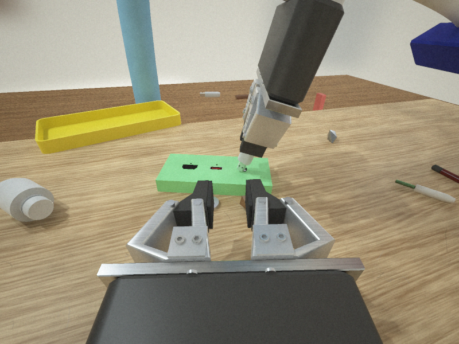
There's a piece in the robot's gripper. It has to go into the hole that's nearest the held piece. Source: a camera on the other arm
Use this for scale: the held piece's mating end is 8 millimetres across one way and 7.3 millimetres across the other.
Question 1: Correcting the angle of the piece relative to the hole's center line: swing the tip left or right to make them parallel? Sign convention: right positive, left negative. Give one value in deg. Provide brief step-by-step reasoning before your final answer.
Tip at (240, 168)
20 mm back along its center line: (247, 155)
If it were straight, that would be at (241, 152)
The difference has a component of 5.8 px right
At about 0.99 px/mm, that's 5.8 / 0.99 = 5.9 mm
Its tail end leans asin(5.9 / 20) = 17° that way, so its tip points left
Final answer: 17
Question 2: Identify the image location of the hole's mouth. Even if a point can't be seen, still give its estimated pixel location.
(242, 169)
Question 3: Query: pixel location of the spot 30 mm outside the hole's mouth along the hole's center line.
(244, 144)
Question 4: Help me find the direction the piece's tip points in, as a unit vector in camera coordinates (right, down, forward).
[-0.30, 0.68, 0.67]
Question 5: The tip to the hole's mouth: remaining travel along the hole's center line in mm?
2.7 mm
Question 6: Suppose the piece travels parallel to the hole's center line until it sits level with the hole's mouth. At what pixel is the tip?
(240, 170)
